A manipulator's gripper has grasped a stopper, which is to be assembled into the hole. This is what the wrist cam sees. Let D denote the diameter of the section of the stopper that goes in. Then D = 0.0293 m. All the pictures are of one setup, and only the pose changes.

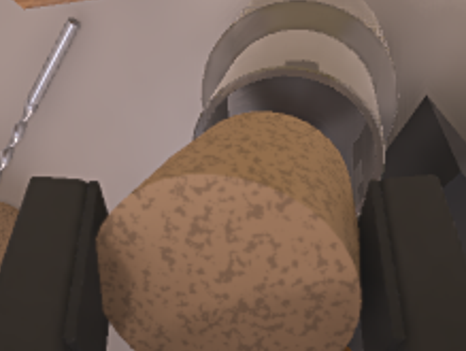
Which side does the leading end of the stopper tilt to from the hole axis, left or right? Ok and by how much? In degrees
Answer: right, 4 deg

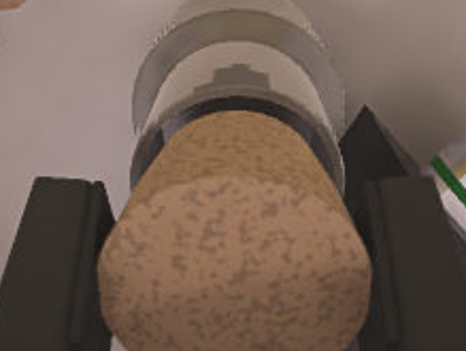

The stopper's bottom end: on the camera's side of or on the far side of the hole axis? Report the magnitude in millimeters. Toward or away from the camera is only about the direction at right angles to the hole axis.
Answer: 0 mm

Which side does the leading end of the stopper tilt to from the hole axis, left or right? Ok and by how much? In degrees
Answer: 0 deg

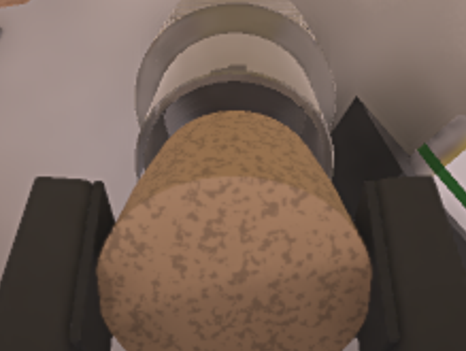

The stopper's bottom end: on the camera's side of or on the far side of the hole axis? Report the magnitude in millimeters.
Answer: 0 mm

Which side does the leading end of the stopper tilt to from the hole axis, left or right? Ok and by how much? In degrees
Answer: 0 deg
